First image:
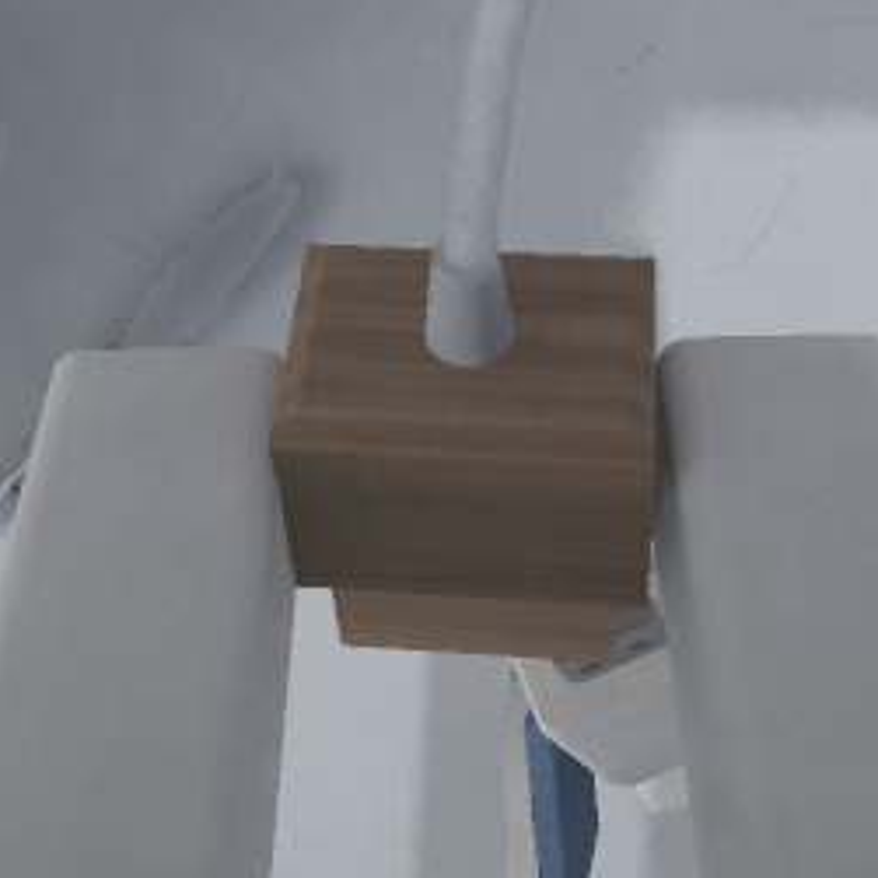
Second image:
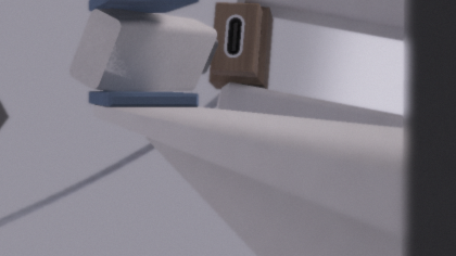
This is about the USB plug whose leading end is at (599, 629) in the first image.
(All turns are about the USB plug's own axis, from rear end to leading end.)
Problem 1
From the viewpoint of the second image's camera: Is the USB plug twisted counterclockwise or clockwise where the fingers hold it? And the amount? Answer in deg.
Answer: clockwise, 25 deg
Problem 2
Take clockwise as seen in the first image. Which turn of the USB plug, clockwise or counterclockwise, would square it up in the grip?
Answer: clockwise
